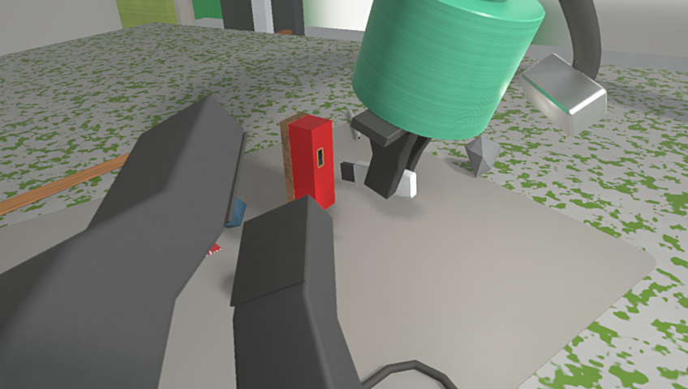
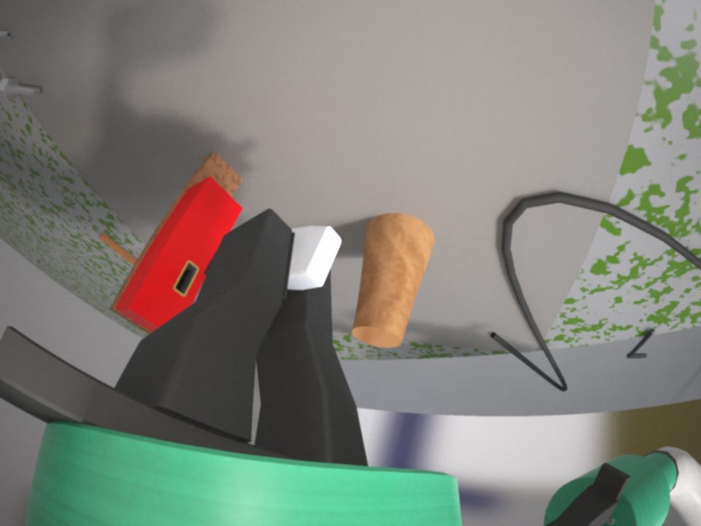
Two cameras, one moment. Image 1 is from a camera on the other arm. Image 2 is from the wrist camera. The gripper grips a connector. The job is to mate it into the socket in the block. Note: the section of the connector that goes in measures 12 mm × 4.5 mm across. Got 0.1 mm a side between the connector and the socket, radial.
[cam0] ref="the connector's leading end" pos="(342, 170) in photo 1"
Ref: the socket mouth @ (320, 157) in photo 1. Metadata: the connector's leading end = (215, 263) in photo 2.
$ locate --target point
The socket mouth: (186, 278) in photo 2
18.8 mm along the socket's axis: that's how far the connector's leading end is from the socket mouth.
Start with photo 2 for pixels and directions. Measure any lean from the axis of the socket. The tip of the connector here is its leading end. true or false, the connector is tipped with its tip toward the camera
false

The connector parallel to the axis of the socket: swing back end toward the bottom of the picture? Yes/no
No

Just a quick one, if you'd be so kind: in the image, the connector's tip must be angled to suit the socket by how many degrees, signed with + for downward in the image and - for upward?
+4°

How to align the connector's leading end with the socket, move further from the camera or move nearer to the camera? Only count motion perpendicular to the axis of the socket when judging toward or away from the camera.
Nearer

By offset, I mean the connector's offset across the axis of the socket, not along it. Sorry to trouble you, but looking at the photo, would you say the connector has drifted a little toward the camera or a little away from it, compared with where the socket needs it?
away
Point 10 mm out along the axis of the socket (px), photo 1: (331, 161)
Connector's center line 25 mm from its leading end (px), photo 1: (373, 177)
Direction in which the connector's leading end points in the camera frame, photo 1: [-0.80, -0.20, 0.56]
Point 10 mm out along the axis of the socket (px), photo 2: (198, 276)
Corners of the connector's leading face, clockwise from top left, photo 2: (218, 245), (227, 253), (211, 280), (202, 273)
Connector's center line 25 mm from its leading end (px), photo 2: (255, 260)
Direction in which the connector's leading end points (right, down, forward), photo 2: [-0.79, 0.03, 0.62]
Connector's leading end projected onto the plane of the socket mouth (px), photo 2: (190, 268)
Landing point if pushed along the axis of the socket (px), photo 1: (320, 163)

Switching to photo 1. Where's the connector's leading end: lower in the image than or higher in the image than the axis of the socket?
Lower

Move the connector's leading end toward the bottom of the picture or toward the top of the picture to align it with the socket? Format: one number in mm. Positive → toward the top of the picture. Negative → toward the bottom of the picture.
4
